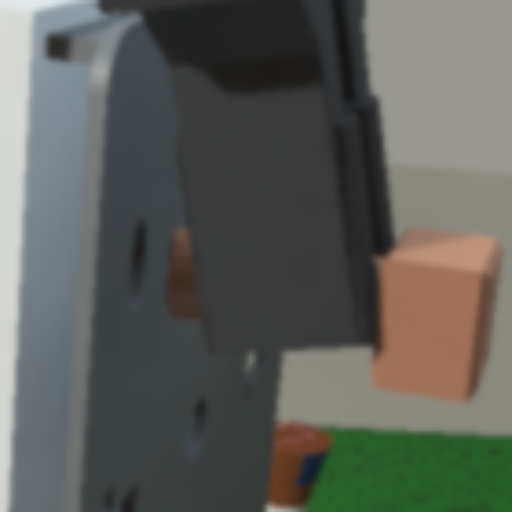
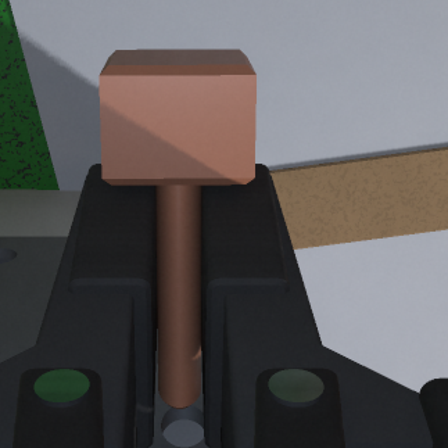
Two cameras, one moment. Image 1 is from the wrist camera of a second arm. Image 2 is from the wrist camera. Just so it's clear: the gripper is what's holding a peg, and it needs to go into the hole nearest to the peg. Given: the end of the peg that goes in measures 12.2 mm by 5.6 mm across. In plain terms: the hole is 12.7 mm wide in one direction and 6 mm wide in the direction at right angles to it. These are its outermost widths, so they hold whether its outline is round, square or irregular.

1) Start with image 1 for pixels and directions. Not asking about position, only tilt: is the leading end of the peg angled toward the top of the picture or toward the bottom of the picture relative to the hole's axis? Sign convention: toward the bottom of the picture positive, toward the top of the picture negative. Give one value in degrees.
+1
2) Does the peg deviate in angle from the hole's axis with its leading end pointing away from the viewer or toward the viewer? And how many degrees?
0°
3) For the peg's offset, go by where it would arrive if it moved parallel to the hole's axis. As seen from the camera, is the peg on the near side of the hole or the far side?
far
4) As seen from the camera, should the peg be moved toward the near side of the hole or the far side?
near
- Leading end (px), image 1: (172, 272)
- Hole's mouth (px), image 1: (137, 264)
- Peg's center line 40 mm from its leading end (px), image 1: (471, 317)
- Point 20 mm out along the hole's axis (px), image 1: (282, 288)
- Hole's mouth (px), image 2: (184, 424)
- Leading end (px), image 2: (179, 389)
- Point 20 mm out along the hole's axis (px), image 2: (184, 278)
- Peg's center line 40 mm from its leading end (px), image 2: (177, 77)
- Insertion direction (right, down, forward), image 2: [0.00, 0.95, 0.31]
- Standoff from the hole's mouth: 4.7 mm
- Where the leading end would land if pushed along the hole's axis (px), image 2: (179, 423)
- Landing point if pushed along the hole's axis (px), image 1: (139, 267)
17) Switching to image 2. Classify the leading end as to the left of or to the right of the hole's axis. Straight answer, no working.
Left
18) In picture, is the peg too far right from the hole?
No
